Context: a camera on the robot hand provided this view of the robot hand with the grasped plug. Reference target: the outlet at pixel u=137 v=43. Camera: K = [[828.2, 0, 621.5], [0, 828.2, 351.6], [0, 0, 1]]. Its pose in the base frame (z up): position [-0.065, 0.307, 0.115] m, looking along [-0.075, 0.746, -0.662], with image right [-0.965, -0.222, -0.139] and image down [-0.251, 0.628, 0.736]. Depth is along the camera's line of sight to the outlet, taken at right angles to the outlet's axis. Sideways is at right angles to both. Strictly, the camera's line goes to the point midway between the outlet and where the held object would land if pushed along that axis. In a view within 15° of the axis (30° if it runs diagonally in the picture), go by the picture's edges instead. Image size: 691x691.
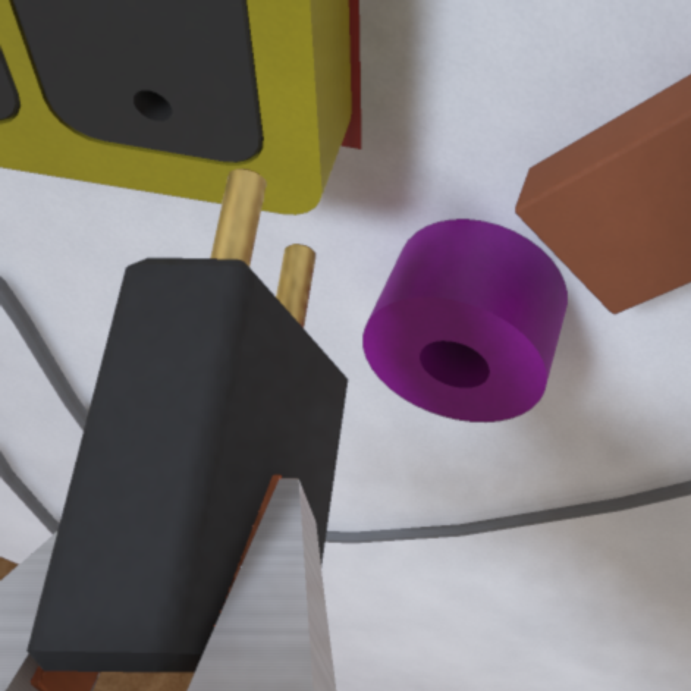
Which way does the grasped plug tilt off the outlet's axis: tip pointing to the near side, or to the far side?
Near side
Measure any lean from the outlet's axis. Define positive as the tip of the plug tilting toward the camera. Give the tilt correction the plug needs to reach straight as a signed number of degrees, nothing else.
-15
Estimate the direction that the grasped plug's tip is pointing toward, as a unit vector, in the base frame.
[0.19, -0.32, -0.93]
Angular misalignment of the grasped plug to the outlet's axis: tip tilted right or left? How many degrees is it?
12° left
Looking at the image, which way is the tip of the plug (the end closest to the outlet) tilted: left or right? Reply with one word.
left
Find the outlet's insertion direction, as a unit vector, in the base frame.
[0.14, 0.00, -0.99]
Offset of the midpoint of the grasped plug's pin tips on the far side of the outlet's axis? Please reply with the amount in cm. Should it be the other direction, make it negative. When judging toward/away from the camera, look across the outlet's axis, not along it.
+0.32
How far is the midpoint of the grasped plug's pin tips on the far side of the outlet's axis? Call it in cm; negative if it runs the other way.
+0.32
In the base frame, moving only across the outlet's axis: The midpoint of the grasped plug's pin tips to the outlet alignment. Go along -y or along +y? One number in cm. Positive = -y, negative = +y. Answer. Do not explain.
+1.36
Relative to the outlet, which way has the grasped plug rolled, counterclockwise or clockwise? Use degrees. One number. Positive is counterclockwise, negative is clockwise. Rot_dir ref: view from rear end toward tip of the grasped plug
+12
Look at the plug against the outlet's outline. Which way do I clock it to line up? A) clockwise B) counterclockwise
A
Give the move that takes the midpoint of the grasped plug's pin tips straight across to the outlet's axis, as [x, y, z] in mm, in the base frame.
[19.1, -13.6, 2.7]
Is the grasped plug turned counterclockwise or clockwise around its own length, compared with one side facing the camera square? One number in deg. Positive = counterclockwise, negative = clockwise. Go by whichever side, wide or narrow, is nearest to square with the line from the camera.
+25
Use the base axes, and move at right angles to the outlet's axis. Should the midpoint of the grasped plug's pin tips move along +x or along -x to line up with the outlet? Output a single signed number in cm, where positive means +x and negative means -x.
+1.91
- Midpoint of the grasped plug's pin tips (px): (276, 215)
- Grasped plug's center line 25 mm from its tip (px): (243, 392)
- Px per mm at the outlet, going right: 9.4
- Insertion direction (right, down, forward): [0.00, -0.76, 0.64]
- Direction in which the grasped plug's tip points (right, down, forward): [0.01, -0.93, 0.36]
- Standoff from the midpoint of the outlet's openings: 1.31 cm
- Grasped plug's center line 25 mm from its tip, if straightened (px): (217, 358)
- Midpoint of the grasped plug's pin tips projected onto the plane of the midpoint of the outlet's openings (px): (301, 155)
